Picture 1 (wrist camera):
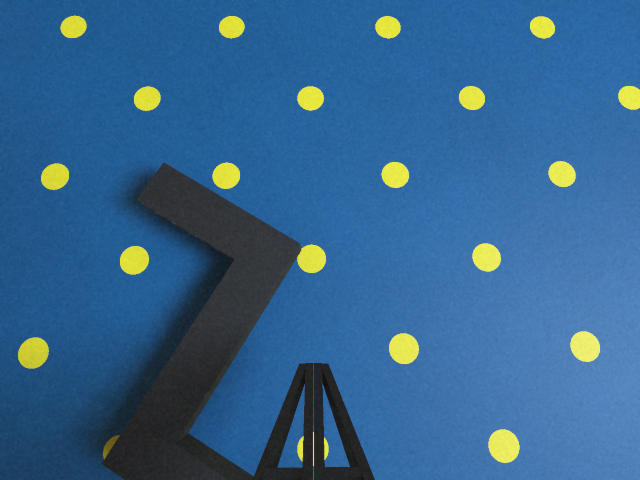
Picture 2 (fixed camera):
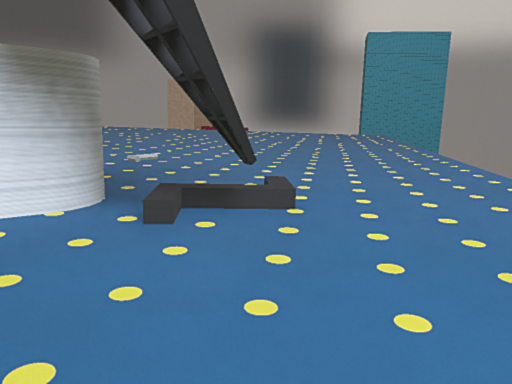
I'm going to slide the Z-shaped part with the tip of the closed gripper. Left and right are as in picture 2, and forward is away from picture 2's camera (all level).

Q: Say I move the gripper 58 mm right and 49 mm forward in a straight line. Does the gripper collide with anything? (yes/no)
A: no
